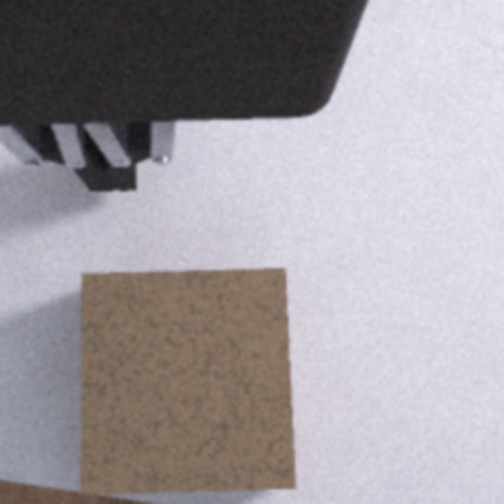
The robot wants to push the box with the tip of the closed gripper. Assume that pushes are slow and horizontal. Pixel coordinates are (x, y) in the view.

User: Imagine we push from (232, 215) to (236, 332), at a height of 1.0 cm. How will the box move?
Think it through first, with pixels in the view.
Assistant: In the view, it goes mostly down.
The center of mass is at (187, 379).
The push's line passes right of the center of mass.
Pushing down, right of the center of mass, turns it clockwise.
Answer: It slides, and turns clockwise by about 10° (seen from above).
